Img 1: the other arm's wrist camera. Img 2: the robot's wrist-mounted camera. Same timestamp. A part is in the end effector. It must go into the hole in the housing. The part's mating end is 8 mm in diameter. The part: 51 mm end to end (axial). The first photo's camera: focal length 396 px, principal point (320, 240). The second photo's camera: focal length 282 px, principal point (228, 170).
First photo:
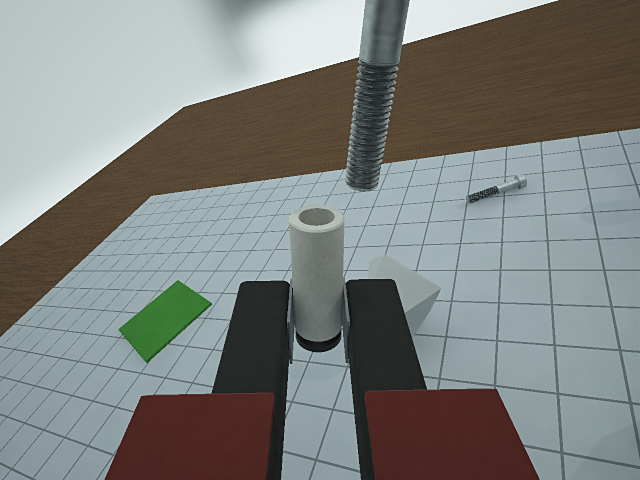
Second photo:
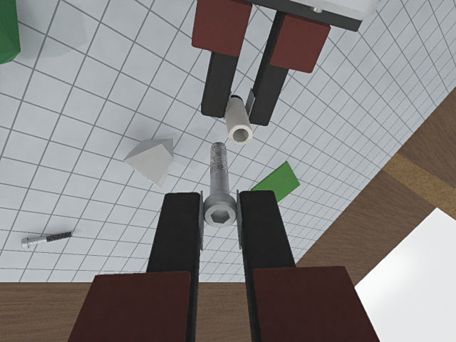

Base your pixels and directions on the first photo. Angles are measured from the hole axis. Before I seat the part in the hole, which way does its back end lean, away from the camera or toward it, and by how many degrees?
Toward the camera, by 5 degrees.
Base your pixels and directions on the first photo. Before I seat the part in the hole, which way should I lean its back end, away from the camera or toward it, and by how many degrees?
Away from the camera, by 5 degrees.
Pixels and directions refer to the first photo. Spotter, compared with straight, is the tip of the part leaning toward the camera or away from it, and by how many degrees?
Away from the camera, 5°
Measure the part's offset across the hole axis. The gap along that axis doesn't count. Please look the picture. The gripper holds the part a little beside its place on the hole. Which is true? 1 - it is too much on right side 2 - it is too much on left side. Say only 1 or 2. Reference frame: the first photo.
1
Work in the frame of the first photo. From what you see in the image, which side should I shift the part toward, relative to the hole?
The left
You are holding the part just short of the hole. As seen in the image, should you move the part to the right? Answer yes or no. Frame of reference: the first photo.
No
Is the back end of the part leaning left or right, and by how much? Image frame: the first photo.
Right, 4°
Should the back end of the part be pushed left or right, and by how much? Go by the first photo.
Left, 4°
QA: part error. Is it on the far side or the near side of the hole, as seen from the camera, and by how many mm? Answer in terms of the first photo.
Far side, 7.2 mm
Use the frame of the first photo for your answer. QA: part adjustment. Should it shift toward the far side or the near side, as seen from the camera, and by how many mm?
Near side, 7.2 mm
